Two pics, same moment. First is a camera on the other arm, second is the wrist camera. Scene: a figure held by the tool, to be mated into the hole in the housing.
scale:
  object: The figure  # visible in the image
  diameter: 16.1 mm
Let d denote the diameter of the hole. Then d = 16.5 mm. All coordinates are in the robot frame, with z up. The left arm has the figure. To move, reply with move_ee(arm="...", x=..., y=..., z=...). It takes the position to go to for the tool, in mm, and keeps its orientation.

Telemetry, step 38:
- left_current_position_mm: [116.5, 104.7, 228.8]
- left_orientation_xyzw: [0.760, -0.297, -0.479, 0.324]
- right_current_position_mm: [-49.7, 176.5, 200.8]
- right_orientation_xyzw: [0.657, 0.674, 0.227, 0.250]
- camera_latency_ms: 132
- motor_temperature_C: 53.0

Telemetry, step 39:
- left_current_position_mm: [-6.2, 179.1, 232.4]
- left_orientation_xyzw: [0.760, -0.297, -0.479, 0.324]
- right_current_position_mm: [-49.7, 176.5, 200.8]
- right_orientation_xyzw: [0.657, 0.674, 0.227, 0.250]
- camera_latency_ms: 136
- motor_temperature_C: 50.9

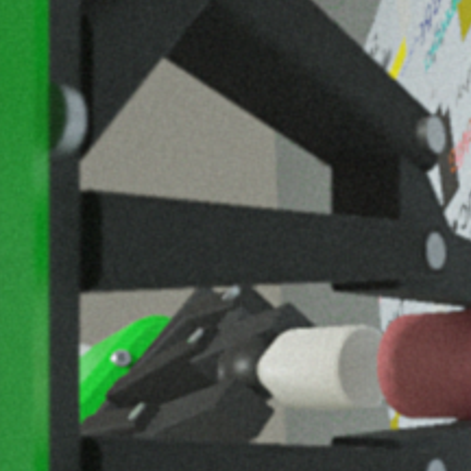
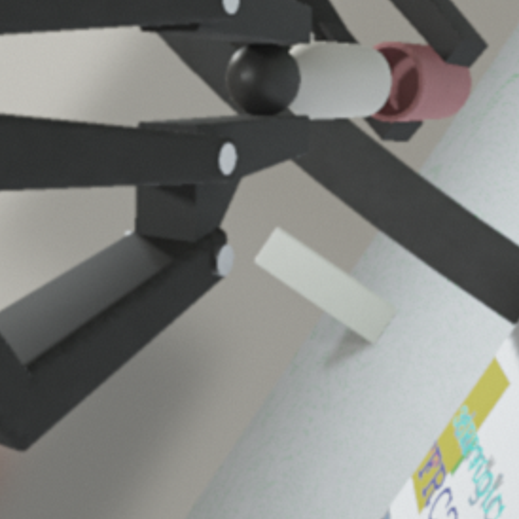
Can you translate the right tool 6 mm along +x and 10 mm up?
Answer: move_ee(arm="right", x=-43.7, y=176.5, z=210.8)
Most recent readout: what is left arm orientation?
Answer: [0.760, -0.297, -0.479, 0.324]
